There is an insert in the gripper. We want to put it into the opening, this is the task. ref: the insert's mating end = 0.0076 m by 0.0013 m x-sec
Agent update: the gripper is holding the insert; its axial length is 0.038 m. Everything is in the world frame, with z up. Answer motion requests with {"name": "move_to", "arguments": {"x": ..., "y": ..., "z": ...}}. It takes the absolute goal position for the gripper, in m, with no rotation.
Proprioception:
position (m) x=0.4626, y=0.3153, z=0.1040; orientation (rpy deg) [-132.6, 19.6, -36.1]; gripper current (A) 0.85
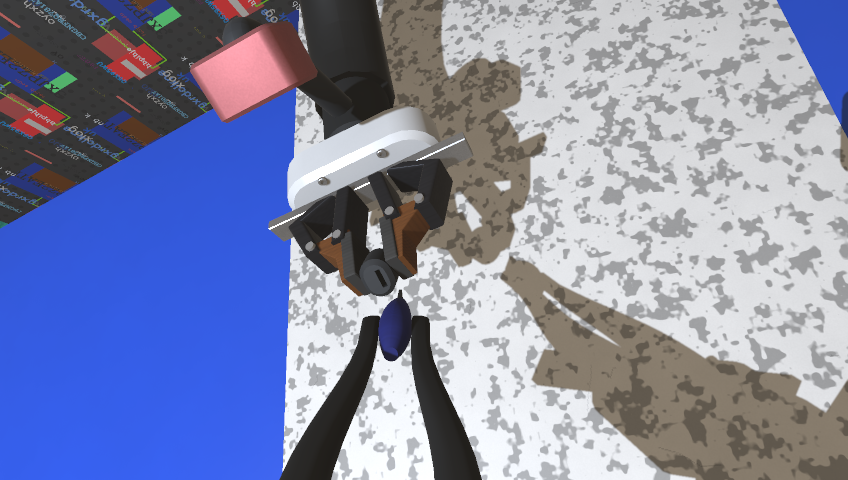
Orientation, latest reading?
[-132.6, 19.6, -36.1]
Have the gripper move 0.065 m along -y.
{"name": "move_to", "arguments": {"x": 0.4626, "y": 0.2503, "z": 0.1040}}
